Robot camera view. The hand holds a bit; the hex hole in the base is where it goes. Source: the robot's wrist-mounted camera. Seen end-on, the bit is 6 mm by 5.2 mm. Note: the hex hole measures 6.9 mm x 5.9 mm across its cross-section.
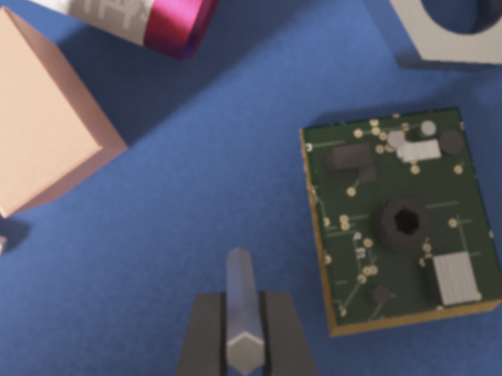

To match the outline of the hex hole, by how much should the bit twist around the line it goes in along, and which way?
Anticlockwise, 7°.
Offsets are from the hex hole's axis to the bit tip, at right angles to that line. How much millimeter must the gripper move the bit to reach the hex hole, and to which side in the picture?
42 mm to the right
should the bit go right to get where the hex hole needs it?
yes
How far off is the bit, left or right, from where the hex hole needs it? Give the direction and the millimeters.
42 mm left
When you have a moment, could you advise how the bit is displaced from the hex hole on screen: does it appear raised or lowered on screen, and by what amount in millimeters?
Lowered, 9 mm
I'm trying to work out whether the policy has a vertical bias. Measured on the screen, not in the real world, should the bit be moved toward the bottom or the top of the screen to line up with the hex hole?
Top
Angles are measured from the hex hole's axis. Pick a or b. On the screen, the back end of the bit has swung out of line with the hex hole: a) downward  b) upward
a
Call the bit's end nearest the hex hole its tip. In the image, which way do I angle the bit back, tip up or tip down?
Tip down
